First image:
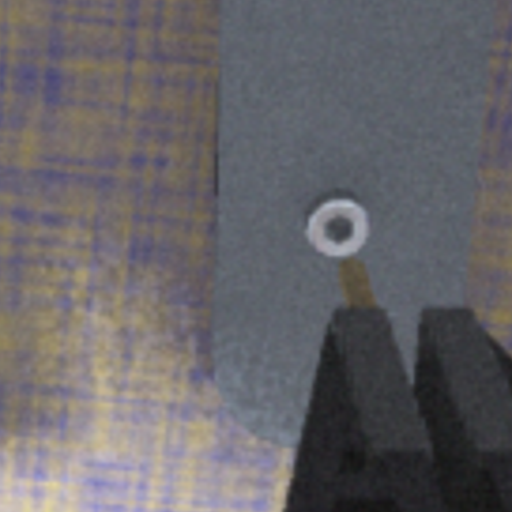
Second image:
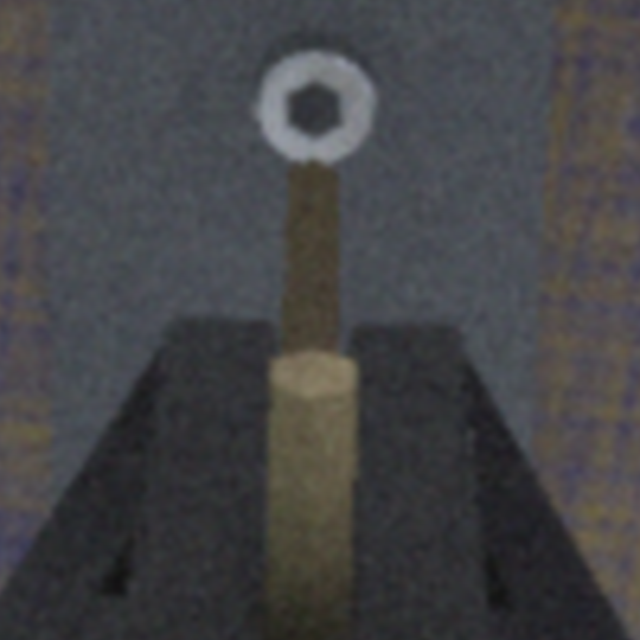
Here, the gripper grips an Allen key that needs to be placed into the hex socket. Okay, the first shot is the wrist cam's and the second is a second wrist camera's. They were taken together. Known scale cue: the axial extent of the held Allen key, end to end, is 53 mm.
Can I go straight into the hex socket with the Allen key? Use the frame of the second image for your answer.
Yes. It's lined up and straight, so guide it straight in.
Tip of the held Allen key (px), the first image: [350, 268]
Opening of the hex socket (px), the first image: [339, 231]
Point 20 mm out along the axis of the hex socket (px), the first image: [364, 313]
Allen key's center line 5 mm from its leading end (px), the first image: [356, 289]
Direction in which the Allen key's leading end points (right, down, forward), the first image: [0.01, -0.43, 0.90]
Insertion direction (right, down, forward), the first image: [0.00, -0.43, 0.90]
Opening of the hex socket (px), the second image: [315, 113]
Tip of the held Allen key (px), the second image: [313, 182]
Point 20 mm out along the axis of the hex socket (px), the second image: [311, 282]
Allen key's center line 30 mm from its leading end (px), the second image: [307, 499]
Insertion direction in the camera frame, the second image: [0.03, -0.28, 0.96]
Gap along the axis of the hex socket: 9.3 mm
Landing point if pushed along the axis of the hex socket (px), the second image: [315, 110]
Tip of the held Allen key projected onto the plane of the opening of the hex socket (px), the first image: [339, 232]
